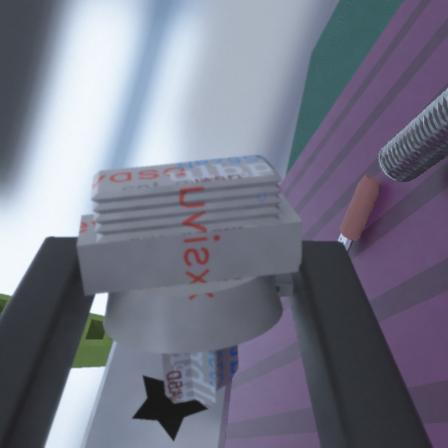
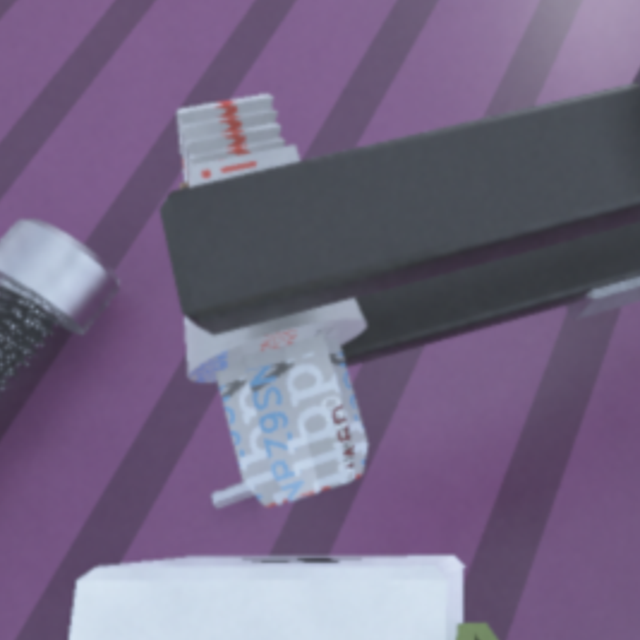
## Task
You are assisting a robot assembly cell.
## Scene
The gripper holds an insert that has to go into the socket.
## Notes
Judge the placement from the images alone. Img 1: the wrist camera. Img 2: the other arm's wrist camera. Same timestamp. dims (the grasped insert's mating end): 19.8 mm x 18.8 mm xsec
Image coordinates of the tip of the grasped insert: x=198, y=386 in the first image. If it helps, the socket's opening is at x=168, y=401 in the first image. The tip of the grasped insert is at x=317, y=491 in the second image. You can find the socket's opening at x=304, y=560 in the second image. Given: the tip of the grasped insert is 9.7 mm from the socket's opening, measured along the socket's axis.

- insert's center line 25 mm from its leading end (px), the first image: x=192, y=303
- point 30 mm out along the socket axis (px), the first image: x=165, y=337
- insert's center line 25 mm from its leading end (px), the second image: x=275, y=335
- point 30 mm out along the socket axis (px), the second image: x=317, y=351
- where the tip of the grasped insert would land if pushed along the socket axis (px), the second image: x=313, y=558
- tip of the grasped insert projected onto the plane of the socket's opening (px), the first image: x=197, y=405
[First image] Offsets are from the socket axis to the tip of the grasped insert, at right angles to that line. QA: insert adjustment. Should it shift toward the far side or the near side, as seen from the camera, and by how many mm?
Far side, 1.0 mm
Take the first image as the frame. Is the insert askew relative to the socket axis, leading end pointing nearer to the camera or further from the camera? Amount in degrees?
19° nearer
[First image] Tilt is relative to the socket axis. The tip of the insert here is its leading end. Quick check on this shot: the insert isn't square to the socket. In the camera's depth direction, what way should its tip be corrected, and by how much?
Away from the camera, 19°
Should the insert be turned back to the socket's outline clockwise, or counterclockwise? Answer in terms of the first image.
clockwise
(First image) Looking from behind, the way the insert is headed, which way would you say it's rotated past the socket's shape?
Counterclockwise.
